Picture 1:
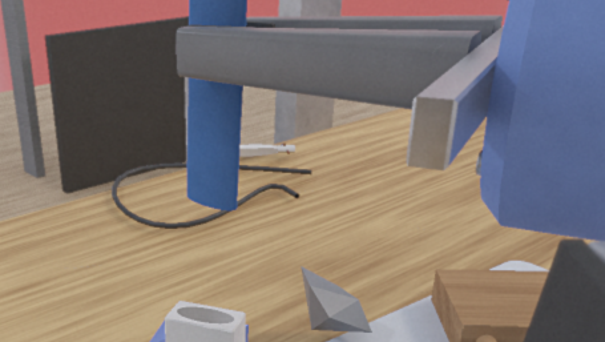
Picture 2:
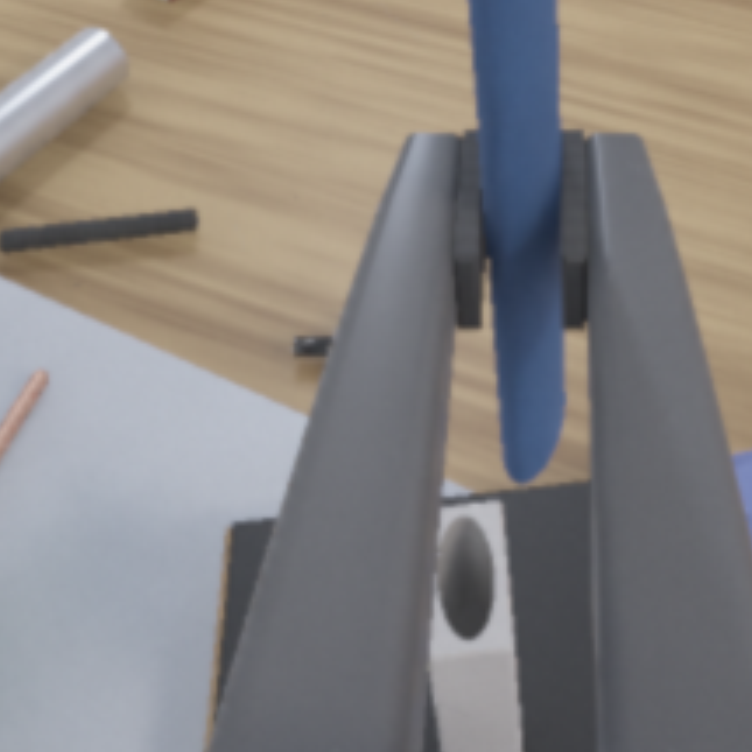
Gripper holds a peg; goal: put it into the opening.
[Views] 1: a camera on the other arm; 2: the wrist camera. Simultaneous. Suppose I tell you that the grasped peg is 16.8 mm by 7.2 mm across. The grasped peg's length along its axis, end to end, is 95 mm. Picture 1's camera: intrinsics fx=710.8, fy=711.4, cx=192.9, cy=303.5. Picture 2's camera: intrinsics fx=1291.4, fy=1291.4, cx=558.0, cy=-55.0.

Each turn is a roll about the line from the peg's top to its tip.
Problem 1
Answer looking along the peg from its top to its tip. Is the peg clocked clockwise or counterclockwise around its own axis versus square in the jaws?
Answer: clockwise
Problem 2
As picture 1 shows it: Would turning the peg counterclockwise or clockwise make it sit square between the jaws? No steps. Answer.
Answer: counterclockwise
